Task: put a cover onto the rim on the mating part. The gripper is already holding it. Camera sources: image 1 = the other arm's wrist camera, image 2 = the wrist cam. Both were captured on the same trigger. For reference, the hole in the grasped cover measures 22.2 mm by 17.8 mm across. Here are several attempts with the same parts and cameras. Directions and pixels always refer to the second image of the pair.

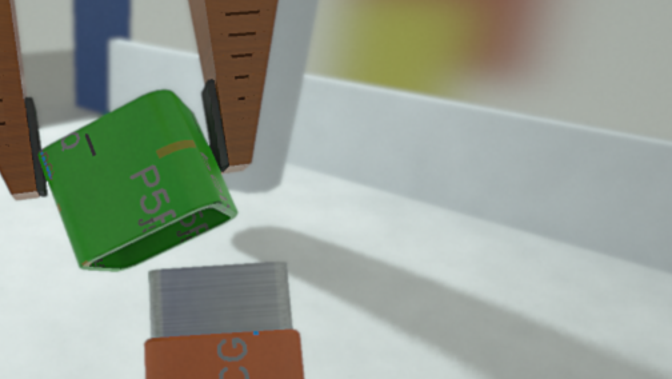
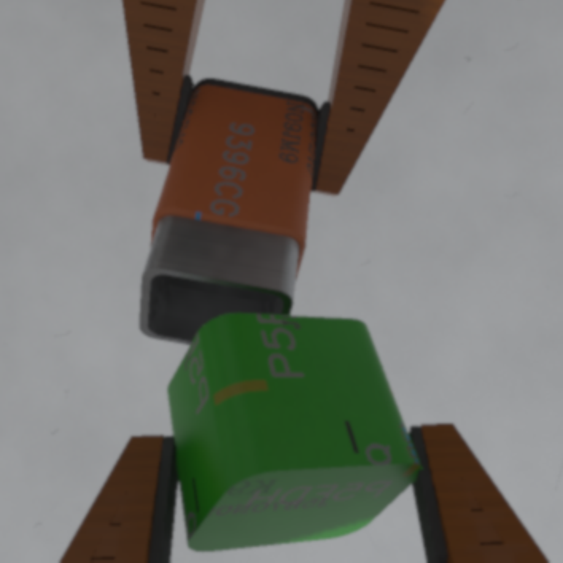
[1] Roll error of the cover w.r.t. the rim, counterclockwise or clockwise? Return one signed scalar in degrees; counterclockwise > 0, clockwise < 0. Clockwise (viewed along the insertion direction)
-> -14

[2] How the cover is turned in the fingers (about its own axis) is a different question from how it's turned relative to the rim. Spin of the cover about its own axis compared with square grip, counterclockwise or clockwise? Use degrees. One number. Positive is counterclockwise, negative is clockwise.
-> -26

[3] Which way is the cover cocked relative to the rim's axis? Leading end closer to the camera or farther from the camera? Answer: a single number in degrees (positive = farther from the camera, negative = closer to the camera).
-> 0

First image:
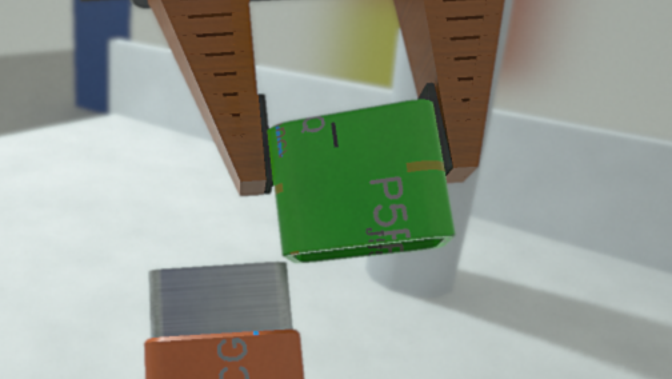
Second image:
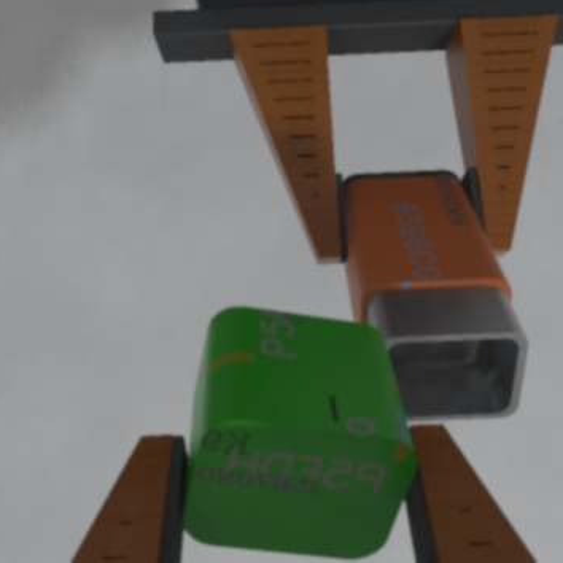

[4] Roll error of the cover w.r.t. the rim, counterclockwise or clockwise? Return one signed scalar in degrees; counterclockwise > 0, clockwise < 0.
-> -14

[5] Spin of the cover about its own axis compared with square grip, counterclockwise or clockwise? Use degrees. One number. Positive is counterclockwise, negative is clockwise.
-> -14

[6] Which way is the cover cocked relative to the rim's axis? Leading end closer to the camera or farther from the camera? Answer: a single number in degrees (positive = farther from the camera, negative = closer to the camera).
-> 2

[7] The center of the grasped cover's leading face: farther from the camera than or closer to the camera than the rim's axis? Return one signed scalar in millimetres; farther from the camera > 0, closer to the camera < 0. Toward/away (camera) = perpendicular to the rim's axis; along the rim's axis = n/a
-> -7.7

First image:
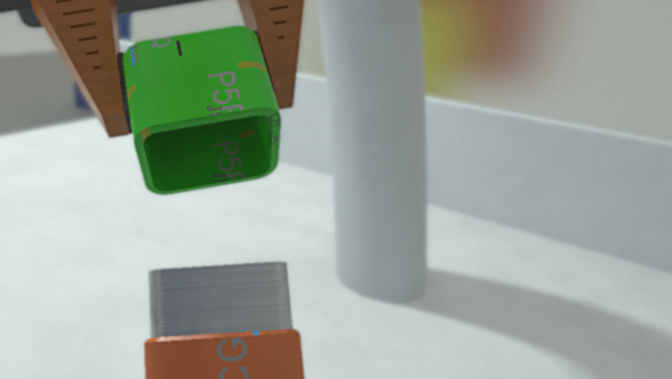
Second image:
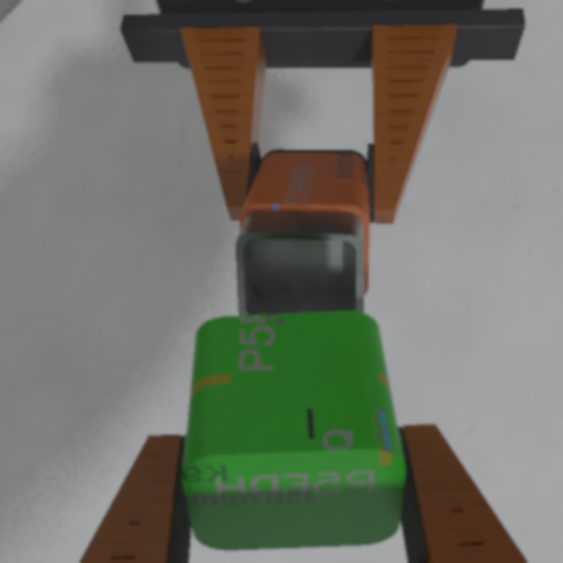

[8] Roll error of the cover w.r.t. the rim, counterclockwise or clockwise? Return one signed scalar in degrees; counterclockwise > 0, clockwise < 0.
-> 0

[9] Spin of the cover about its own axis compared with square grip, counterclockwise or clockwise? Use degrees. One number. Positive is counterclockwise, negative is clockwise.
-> 0

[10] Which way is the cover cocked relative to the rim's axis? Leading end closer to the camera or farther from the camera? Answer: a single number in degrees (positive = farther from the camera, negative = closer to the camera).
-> -17

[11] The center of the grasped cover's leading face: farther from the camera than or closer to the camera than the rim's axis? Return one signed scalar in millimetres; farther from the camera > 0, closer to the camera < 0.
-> 1.9

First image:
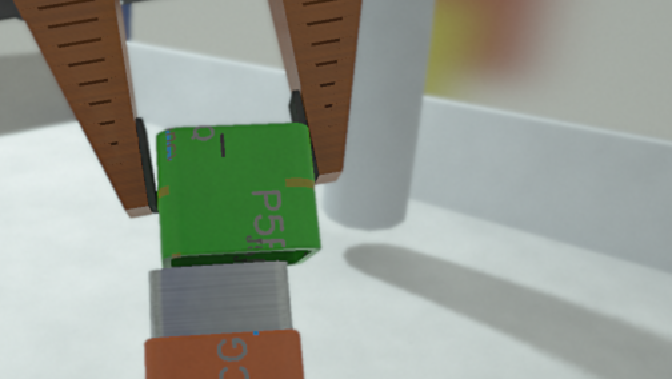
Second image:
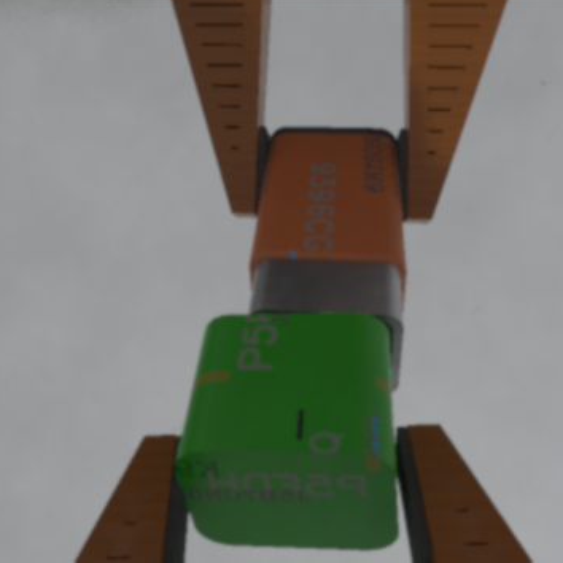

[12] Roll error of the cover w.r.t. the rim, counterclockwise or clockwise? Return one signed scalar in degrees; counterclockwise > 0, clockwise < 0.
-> 5

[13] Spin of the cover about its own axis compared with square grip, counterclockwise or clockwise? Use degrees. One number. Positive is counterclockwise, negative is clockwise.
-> 5

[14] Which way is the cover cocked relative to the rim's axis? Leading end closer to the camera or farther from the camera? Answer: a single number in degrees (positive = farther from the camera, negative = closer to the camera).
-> 0

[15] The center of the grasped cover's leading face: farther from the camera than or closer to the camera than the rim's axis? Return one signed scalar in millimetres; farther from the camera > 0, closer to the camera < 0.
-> 0.3

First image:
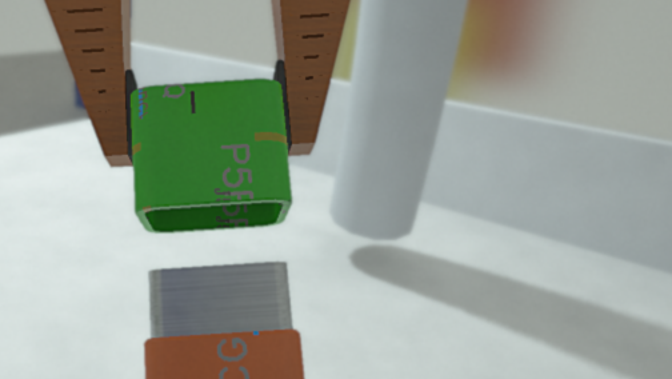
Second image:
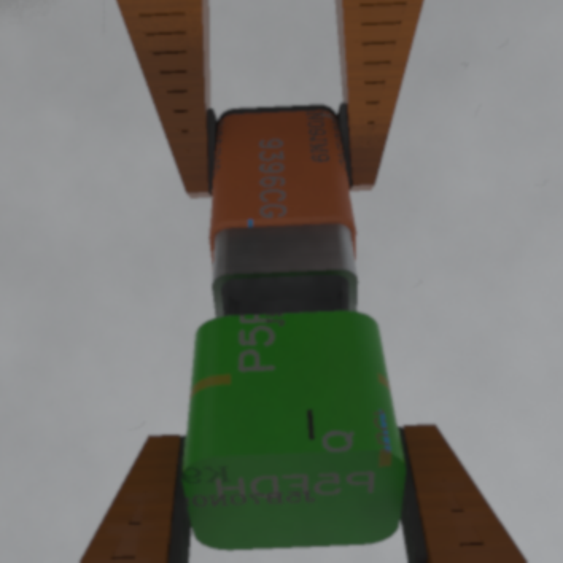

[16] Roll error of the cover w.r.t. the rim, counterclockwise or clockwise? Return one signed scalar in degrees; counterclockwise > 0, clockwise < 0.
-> 0

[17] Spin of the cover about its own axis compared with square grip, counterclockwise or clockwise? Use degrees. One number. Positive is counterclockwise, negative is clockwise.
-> 0

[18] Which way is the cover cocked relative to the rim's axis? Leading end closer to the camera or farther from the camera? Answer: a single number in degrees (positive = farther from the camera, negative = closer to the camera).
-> 0

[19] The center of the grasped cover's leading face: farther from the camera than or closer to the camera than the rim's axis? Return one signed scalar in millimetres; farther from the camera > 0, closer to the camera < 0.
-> 0.1

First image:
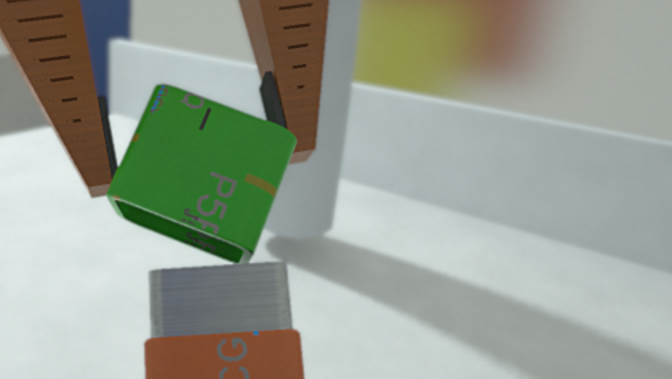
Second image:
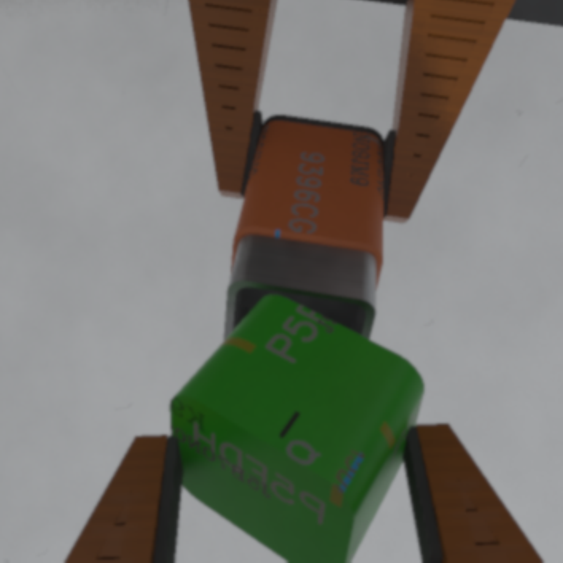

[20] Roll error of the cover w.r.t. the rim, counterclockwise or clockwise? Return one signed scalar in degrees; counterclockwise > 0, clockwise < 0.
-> 2

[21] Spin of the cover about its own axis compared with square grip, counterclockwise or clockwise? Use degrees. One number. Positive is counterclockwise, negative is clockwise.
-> -6

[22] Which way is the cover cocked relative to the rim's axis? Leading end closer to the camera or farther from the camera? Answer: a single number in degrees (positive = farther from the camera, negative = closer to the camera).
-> 1

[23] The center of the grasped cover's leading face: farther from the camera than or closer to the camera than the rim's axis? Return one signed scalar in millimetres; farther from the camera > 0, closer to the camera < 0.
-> 0.2
